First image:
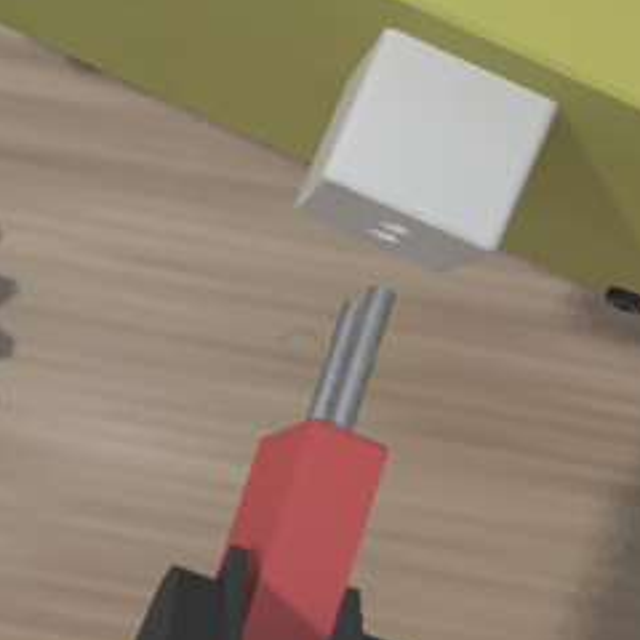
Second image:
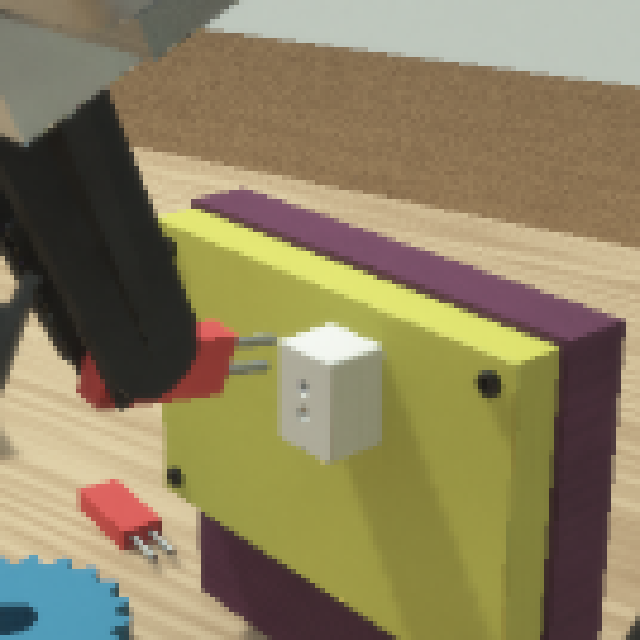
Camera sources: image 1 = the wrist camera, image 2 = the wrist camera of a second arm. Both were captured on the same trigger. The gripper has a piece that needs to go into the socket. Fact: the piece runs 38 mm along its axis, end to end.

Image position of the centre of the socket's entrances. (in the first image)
[386, 230]
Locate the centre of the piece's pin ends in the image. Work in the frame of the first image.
[369, 298]
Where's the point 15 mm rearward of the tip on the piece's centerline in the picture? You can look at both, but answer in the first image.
[308, 485]
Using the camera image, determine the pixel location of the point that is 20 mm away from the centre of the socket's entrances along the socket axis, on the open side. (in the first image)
[290, 452]
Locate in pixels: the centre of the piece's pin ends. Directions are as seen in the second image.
[269, 352]
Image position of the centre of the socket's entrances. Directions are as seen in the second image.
[303, 401]
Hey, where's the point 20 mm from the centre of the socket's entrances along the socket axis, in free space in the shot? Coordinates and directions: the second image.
[213, 433]
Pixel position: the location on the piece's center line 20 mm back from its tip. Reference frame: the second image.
[181, 361]
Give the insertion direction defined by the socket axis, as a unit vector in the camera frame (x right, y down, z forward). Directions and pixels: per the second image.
[0.78, -0.20, 0.60]
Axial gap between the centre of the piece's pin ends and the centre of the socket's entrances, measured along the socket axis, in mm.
7.3 mm
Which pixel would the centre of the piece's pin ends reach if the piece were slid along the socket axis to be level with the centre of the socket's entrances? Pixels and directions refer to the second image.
[301, 342]
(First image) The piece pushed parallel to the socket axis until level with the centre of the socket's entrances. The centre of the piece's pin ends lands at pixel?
[408, 209]
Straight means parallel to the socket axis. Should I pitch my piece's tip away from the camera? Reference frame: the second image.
No.
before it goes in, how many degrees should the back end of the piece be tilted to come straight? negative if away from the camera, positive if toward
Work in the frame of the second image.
-9°
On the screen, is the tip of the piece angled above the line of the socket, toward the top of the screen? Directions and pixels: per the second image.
No
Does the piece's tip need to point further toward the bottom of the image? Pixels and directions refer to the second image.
No
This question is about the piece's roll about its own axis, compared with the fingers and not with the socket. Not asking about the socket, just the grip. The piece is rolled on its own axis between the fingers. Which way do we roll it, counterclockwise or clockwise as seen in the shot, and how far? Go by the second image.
Counterclockwise, 7°
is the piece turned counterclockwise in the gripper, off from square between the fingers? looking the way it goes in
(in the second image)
no
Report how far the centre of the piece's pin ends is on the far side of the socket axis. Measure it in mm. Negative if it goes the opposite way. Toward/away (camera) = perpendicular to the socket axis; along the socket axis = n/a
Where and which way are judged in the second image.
-5.3
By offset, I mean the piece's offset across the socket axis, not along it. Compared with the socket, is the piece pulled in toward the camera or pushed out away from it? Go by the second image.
Pulled in
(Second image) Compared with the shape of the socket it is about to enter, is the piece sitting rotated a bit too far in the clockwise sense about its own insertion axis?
Yes
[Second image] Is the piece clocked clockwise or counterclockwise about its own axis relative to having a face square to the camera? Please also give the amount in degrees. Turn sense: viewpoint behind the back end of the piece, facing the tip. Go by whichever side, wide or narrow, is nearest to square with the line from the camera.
Unclear from this view: somewhere between 66 degrees clockwise and 18 degrees clockwise. I'd look again from closer, or from another side.
